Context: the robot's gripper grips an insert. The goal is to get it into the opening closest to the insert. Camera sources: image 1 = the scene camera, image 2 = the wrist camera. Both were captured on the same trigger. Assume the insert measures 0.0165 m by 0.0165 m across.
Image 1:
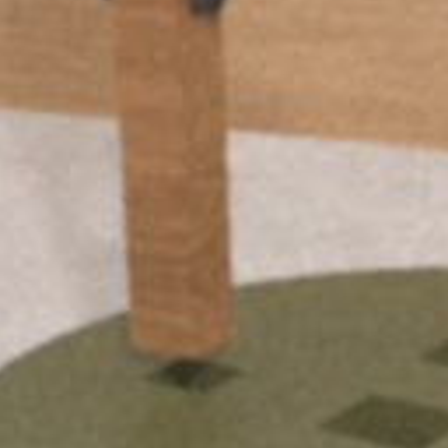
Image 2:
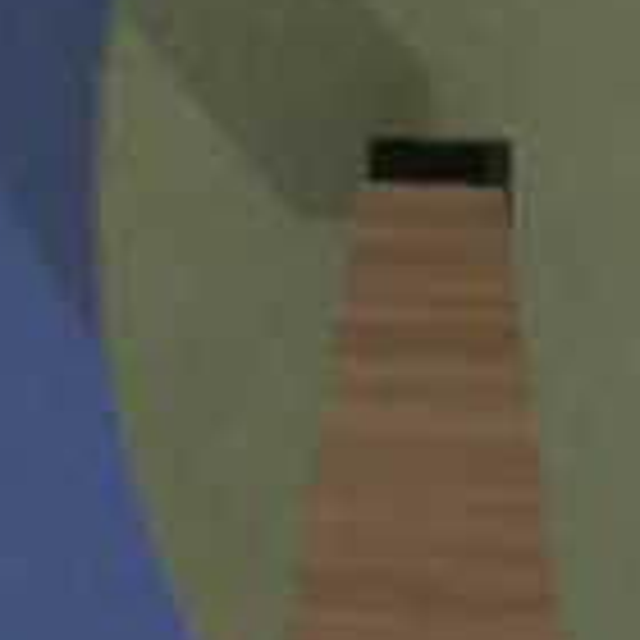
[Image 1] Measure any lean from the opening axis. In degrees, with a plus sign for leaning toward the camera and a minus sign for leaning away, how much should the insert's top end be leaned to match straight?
+2°
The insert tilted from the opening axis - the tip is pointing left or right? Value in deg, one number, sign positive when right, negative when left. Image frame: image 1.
2
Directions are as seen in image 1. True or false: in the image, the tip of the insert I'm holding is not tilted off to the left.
True
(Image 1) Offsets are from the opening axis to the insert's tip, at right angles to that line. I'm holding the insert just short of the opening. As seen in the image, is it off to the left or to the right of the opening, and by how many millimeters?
To the left, 2 mm
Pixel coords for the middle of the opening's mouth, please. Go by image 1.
(193, 374)
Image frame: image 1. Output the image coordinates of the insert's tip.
(182, 342)
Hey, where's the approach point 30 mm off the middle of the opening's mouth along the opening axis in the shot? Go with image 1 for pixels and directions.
(193, 245)
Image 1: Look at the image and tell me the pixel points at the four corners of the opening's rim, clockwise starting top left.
(139, 378), (183, 356), (247, 371), (204, 394)
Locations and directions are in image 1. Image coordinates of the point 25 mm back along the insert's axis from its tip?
(177, 233)
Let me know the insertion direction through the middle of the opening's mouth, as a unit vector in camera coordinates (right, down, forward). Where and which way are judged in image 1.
[0.05, 0.94, 0.35]
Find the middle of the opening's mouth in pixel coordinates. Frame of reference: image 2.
(440, 210)
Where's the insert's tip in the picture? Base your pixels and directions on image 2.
(431, 257)
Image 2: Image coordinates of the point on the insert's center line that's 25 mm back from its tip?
(428, 368)
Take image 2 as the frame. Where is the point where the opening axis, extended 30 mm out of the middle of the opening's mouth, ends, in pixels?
(455, 331)
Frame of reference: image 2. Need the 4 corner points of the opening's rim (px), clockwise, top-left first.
(368, 137), (512, 139), (512, 284), (368, 281)
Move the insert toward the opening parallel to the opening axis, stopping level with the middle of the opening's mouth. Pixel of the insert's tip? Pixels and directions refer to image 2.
(428, 228)
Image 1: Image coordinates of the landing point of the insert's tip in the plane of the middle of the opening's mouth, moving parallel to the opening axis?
(182, 376)
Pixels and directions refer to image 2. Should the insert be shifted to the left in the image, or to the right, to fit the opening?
It should be shifted to the right.
